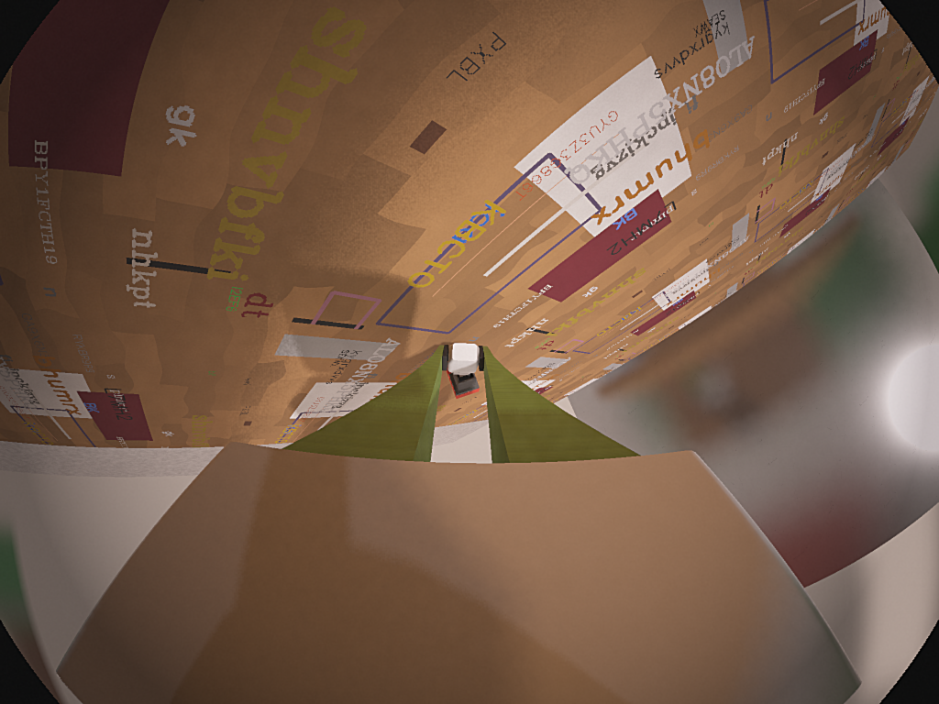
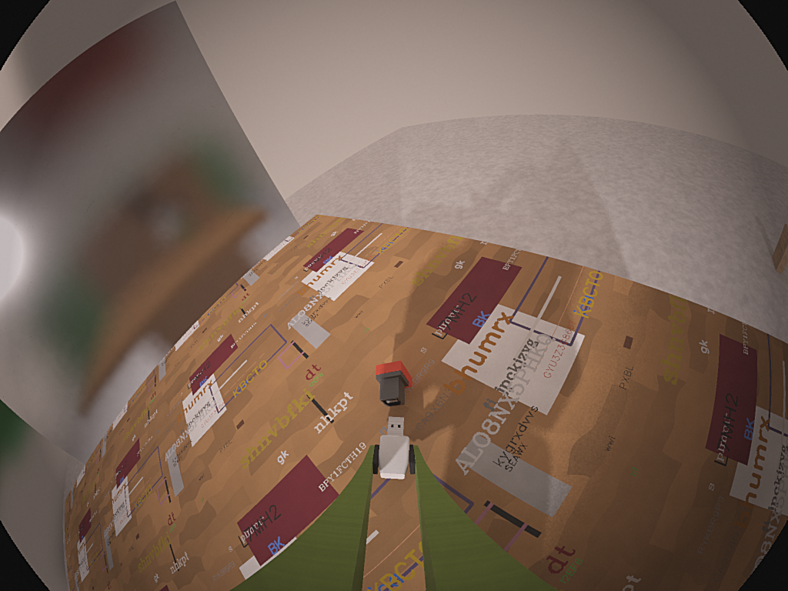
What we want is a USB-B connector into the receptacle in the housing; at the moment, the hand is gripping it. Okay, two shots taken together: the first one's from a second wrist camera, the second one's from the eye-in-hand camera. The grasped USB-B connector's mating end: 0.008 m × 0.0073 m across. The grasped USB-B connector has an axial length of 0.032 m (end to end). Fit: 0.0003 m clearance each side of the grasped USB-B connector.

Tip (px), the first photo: (460, 368)
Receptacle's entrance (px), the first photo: (464, 373)
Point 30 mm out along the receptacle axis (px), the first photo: (465, 352)
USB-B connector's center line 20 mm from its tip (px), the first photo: (463, 359)
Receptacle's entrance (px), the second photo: (392, 402)
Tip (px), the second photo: (396, 419)
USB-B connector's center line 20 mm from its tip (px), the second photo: (394, 453)
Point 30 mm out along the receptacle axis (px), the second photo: (391, 453)
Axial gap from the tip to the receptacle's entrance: 11.1 mm
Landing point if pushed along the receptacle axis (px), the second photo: (396, 401)
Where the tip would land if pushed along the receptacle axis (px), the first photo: (460, 375)

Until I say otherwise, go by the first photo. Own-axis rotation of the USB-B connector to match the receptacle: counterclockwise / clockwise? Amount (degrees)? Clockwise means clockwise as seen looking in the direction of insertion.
Counterclockwise, 21°

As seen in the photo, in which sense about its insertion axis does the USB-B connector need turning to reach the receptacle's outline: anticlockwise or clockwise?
anticlockwise

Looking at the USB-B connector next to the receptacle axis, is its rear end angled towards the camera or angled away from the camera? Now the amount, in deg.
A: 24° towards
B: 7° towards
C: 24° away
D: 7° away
B

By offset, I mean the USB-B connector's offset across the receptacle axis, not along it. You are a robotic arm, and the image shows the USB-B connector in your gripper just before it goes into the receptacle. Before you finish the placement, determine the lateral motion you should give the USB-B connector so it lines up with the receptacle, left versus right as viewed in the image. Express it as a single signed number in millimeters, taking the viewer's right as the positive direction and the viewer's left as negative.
+2.3 mm

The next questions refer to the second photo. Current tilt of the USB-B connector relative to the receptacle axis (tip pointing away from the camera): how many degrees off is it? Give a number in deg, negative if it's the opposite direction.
7

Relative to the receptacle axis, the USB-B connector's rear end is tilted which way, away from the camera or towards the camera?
Towards

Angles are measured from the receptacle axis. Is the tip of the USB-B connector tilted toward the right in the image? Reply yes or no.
yes

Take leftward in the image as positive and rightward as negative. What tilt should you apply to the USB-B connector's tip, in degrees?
3°

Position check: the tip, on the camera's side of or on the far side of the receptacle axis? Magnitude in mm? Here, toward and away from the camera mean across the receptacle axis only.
Camera's side, 1.3 mm

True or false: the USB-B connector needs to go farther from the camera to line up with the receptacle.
True
